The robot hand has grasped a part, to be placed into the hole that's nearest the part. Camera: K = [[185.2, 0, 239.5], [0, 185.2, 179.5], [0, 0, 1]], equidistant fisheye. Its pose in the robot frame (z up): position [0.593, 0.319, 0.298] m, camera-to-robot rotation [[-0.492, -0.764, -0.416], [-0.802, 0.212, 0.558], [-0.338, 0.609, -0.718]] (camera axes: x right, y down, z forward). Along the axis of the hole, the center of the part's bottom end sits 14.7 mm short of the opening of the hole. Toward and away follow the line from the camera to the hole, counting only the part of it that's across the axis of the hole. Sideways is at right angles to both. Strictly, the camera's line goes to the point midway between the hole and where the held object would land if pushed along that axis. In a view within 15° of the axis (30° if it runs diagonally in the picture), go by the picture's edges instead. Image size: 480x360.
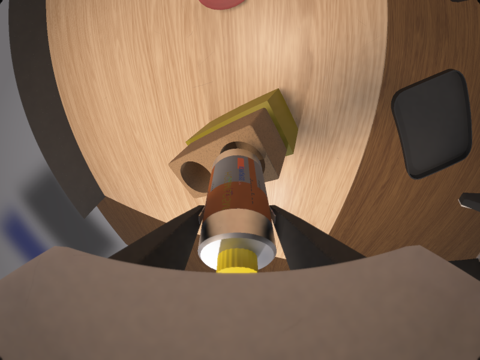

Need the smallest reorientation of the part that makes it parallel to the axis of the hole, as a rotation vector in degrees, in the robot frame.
[-19, 8, 0]

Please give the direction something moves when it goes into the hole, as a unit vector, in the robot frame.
[0.00, 0.00, -1.00]

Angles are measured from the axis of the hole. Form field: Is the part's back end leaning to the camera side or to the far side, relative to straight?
The back end leans 12° to the camera side.

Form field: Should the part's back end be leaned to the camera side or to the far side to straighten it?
The back end should be leaned 12° to the far side.

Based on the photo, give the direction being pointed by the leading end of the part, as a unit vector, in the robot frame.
[0.13, 0.33, -0.93]

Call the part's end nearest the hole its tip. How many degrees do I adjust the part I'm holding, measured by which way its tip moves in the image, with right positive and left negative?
17°

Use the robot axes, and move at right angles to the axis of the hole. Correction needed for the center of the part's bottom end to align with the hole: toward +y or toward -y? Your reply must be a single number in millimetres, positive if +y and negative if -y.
+1.3

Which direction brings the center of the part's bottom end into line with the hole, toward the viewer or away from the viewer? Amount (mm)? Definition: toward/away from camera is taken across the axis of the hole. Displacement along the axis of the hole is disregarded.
away, 1.8 mm
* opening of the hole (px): (241,162)
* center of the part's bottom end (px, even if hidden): (237,169)
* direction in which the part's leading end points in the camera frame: [-0.01, -0.60, 0.80]
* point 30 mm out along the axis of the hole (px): (231,180)
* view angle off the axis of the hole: 39 degrees
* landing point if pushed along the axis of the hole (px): (241,161)
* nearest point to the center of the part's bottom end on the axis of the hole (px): (236,170)
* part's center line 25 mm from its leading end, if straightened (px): (227,185)
